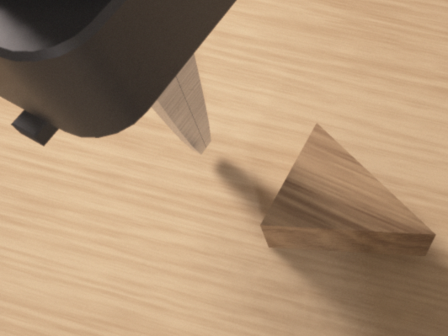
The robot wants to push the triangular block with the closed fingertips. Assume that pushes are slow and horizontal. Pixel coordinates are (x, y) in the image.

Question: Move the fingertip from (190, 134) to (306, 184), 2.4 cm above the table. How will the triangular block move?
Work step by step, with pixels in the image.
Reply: In the image, it goes mostly right.
The center of mass is at (336, 205). Projected to the push's height, it's at (336, 196).
The push's line passes through the center of mass.
Pushing right, through the center of mass, slides it with almost no turn.
Answer: It slides along with almost no turn.
